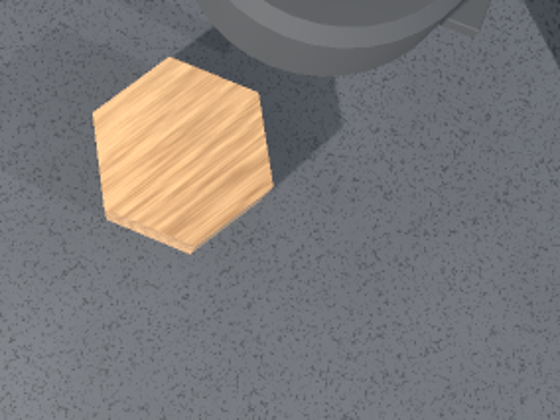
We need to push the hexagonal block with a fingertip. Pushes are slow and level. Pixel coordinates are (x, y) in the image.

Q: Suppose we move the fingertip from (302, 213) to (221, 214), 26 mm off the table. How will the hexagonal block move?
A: It slides, and turns clockwise by about 10° (seen from above).

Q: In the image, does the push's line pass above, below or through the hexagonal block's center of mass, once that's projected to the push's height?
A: Below it

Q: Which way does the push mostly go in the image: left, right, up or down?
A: left
